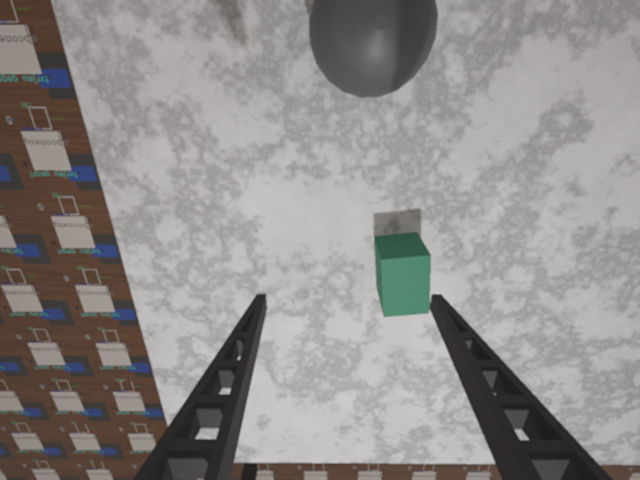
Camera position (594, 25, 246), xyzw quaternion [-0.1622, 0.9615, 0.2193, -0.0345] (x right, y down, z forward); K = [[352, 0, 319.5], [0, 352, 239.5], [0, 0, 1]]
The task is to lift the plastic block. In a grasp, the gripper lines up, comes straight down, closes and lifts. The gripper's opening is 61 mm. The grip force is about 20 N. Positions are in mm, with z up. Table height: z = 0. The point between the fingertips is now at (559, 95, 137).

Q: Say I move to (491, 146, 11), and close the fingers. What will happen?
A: It's held firmly, and lifts cleanly.

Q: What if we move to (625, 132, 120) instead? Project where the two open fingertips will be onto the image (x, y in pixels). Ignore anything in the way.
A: (104, 303) and (244, 303)

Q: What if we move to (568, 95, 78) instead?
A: (266, 229) and (383, 229)

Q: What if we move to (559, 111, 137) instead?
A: (256, 332) and (411, 333)

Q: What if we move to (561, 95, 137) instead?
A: (263, 300) and (427, 300)
